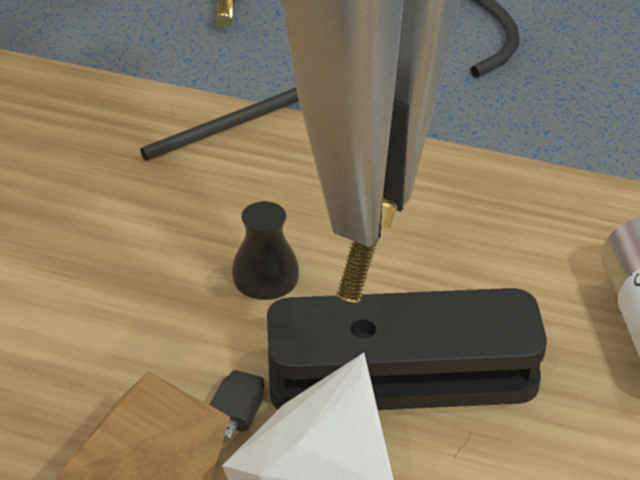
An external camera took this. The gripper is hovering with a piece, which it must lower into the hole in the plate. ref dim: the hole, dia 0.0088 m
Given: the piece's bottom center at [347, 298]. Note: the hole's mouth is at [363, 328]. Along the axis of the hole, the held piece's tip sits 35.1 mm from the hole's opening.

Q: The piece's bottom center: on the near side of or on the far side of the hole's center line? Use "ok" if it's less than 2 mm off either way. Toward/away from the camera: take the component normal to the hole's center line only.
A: Near side
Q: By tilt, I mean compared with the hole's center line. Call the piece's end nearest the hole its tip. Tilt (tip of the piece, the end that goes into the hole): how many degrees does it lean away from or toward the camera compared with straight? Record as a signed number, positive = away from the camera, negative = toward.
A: -32°
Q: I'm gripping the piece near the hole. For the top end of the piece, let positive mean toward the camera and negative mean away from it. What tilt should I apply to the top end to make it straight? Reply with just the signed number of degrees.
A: 32
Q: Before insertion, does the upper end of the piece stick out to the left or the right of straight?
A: right
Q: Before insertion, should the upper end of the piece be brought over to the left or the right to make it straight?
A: left
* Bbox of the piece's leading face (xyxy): [335, 293, 359, 303]
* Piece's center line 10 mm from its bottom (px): [356, 267]
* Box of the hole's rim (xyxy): [350, 319, 376, 338]
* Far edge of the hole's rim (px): [363, 319]
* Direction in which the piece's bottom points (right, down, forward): [-0.28, 0.94, 0.19]
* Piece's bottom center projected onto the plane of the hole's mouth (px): [345, 376]
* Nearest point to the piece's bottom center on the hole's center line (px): [366, 251]
